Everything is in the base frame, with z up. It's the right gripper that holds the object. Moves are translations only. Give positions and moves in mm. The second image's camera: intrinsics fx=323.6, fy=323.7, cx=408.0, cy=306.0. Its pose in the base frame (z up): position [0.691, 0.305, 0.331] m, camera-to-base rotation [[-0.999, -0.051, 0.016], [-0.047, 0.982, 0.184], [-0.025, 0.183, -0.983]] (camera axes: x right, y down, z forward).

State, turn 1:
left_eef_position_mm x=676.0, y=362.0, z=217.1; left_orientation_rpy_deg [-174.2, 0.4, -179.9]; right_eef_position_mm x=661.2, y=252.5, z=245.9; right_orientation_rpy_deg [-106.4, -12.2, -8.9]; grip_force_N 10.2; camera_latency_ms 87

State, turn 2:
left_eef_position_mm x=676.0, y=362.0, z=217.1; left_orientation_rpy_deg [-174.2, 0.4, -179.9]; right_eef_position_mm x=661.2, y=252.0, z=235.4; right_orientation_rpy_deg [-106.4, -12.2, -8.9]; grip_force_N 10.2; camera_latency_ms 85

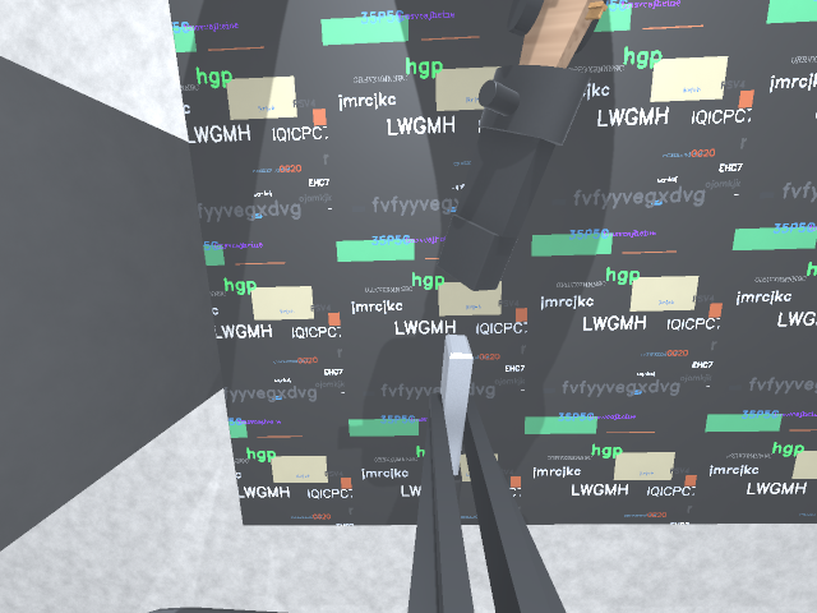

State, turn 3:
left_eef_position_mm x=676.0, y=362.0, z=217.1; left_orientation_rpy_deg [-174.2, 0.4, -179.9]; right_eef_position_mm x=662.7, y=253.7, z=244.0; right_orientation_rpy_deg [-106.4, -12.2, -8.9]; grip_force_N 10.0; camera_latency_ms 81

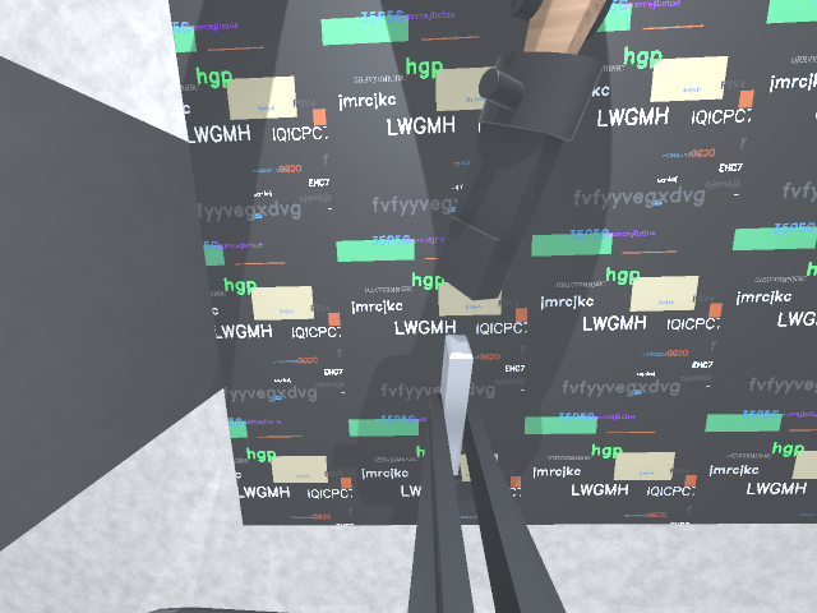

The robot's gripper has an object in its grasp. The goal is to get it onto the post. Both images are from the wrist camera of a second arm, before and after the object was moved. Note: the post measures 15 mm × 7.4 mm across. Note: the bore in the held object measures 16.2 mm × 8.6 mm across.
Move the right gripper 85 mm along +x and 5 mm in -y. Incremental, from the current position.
x=85.0, y=-5.0, z=0.0
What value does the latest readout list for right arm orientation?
[-106.4, -12.2, -8.9]
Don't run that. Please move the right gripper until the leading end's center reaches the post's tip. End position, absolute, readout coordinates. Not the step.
x=663.4, y=272.7, z=245.8
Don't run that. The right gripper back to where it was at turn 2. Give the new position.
x=661.2, y=252.0, z=235.4
